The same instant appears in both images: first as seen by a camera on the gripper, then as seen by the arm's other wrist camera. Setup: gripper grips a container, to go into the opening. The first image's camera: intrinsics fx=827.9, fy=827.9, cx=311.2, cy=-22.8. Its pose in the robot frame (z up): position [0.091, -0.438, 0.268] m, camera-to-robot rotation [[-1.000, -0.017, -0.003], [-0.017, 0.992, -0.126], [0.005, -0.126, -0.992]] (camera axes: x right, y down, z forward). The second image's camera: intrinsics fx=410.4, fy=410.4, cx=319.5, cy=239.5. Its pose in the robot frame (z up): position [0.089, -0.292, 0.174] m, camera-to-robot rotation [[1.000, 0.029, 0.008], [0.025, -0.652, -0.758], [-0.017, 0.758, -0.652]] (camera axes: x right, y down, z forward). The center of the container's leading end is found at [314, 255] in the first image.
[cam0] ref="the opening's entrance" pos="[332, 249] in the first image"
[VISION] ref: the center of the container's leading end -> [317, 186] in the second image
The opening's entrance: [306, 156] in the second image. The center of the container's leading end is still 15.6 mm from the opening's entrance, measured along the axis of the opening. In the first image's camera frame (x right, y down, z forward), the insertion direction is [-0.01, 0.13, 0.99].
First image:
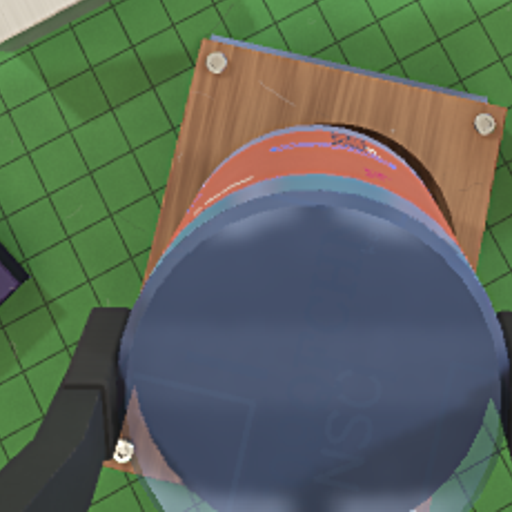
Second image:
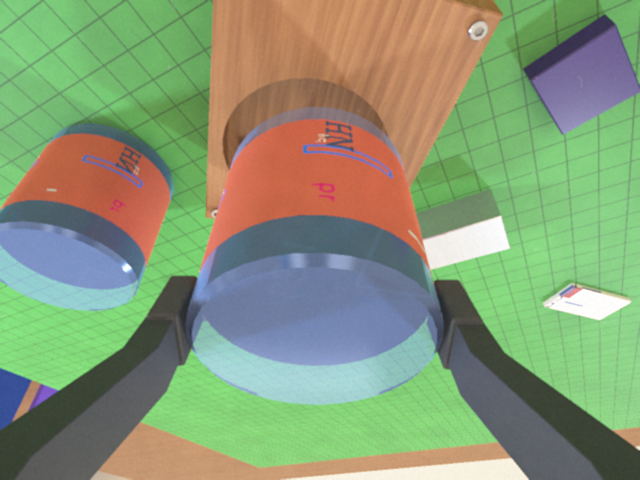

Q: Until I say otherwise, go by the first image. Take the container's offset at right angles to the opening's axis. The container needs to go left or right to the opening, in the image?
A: Right
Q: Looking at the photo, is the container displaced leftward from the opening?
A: Yes
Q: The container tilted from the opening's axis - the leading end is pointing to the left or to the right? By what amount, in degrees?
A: 1 deg right
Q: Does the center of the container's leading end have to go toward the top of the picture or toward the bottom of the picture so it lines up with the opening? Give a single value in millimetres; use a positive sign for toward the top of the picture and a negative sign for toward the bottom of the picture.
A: -1.6
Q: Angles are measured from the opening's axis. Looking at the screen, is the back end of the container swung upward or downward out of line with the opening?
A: downward
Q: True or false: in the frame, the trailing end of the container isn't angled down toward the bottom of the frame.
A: False
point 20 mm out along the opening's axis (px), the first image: [334, 265]
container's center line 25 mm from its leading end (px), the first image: [313, 292]
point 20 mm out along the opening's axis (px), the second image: [303, 190]
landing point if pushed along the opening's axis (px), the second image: [318, 159]
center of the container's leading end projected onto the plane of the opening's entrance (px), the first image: [313, 243]
